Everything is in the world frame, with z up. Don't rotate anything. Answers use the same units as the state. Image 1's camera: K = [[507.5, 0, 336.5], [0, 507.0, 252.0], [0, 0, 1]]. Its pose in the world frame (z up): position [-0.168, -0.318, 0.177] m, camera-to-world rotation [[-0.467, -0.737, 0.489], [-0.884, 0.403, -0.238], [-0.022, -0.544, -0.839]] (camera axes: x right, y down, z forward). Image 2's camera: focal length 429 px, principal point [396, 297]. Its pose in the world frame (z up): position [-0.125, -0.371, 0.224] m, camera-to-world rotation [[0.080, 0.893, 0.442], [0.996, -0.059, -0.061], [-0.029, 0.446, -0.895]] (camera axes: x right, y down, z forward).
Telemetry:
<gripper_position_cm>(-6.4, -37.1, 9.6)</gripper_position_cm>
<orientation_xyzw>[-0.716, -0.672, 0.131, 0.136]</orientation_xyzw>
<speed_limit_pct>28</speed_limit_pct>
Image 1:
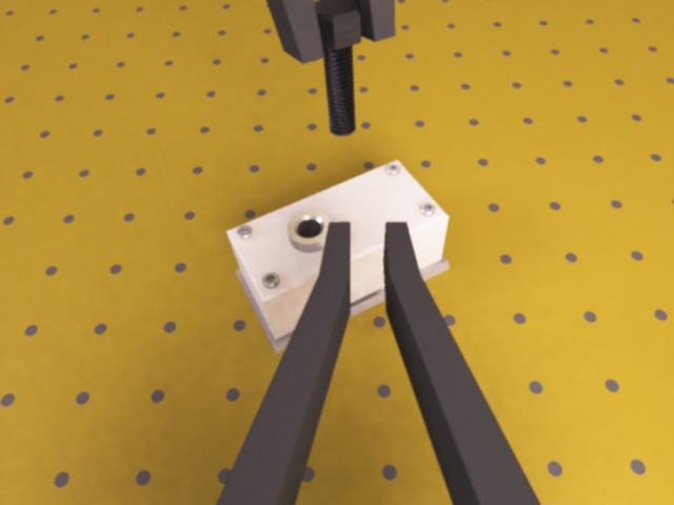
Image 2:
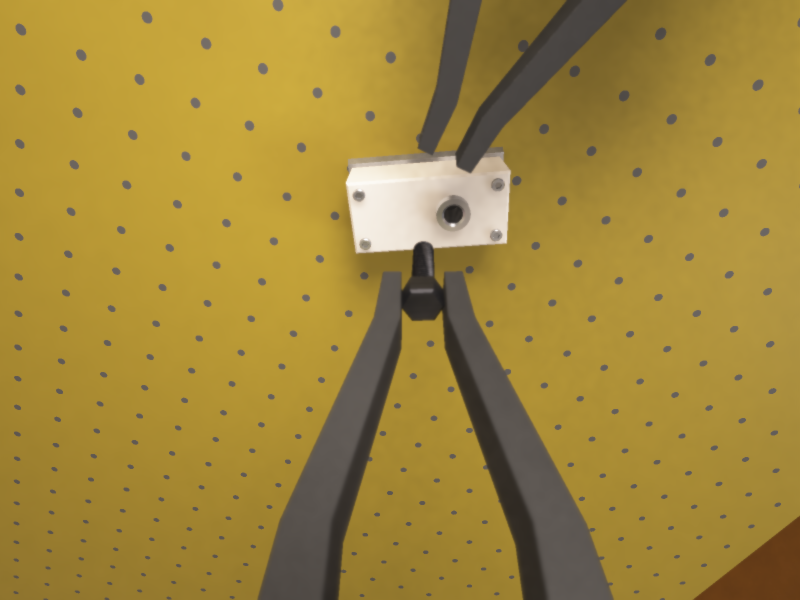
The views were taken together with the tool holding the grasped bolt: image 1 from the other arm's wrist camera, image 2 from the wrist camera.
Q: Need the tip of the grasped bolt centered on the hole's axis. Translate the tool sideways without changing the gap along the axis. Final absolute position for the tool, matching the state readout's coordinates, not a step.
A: (-6.3, -35.6, 9.6)
